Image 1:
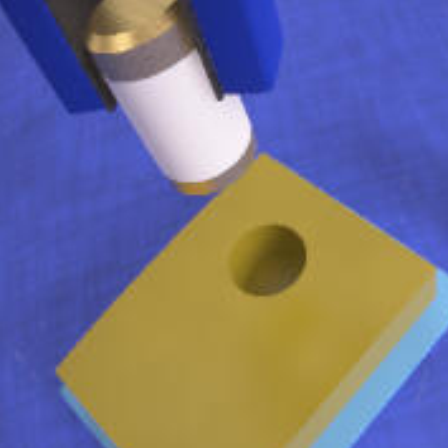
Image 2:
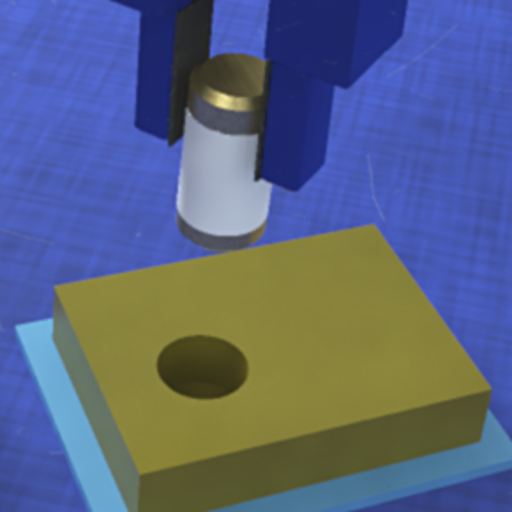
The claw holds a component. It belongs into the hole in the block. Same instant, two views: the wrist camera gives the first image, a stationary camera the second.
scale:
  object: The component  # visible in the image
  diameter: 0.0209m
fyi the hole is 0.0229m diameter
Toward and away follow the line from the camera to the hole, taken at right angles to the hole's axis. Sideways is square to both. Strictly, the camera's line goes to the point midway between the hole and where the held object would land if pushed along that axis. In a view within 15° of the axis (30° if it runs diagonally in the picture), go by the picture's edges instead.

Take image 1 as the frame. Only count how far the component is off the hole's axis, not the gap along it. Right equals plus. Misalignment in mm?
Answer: -0.9 mm
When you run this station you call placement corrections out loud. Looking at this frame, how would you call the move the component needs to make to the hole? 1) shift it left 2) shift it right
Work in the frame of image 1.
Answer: 2
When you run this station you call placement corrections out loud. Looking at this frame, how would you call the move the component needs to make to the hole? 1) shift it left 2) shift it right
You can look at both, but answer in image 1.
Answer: 2
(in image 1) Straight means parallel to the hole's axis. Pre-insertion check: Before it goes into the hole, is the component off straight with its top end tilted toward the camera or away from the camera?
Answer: Its top end is tilted 1.7° away from the camera.
